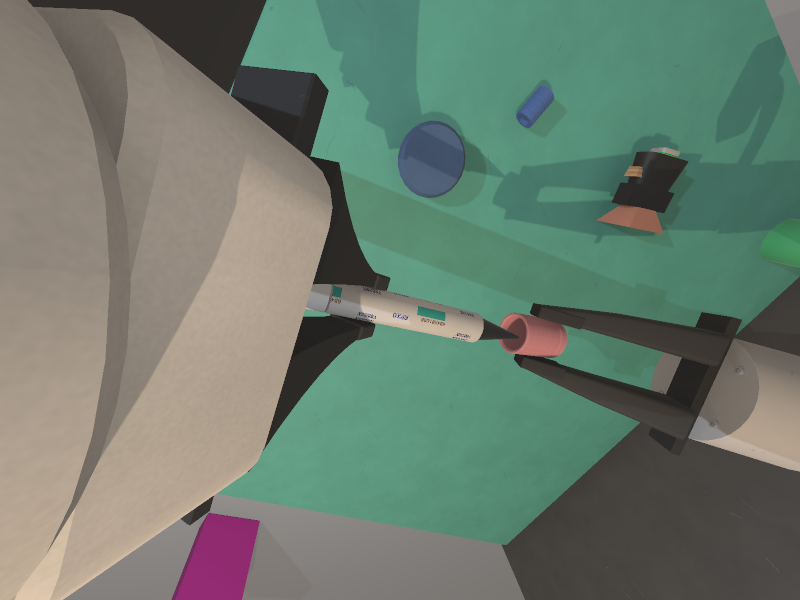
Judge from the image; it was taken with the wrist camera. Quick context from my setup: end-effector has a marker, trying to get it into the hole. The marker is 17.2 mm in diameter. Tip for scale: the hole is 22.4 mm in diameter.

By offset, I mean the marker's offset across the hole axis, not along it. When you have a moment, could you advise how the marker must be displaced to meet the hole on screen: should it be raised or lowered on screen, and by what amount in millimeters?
Raised, 2 mm
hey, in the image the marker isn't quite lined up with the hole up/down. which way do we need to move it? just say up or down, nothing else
up
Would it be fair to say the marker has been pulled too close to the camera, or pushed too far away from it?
pulled
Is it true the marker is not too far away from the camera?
Yes
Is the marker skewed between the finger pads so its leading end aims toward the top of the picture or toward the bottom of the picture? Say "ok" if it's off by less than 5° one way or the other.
ok
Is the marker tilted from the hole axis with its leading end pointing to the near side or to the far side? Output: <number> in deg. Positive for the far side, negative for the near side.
1
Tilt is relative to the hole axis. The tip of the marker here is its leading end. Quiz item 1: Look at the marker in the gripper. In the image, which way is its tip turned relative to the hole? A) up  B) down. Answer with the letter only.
B
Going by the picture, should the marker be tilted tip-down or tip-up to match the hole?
tip-up
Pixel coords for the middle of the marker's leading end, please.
(517, 337)
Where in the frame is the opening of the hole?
(512, 332)
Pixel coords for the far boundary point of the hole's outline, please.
(500, 331)
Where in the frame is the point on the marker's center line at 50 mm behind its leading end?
(450, 322)
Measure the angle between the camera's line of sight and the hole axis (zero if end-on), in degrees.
47°
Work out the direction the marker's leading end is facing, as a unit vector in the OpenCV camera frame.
[0.91, 0.22, 0.37]
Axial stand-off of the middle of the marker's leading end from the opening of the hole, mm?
6 mm
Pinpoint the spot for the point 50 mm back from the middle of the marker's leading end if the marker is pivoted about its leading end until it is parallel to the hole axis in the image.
(448, 327)
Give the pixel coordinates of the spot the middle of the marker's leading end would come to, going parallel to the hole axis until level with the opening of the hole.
(524, 338)
